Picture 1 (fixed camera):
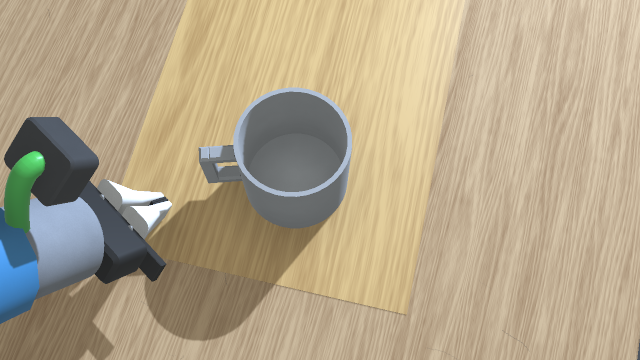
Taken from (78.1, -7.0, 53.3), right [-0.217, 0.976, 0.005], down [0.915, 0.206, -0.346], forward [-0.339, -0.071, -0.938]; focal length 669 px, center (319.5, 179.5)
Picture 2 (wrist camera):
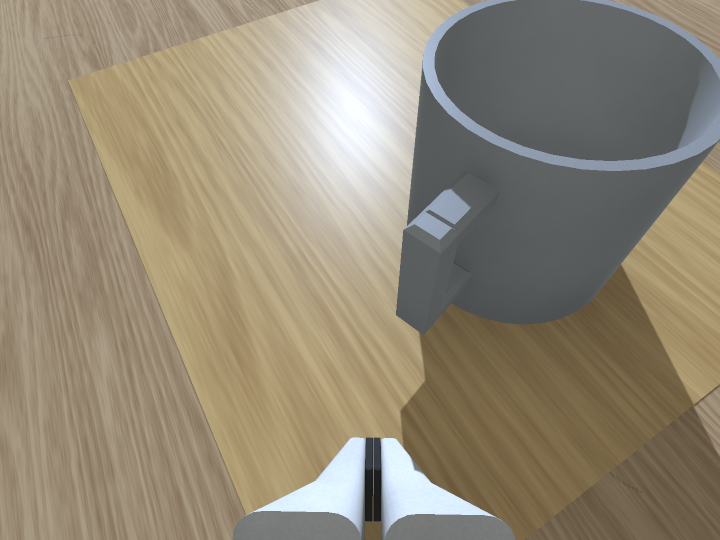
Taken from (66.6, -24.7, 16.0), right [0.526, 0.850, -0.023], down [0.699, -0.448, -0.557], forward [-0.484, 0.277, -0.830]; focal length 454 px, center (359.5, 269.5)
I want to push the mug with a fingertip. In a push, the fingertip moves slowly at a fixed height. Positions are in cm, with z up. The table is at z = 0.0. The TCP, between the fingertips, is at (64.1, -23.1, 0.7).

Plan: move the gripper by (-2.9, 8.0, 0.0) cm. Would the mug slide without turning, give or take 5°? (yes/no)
no
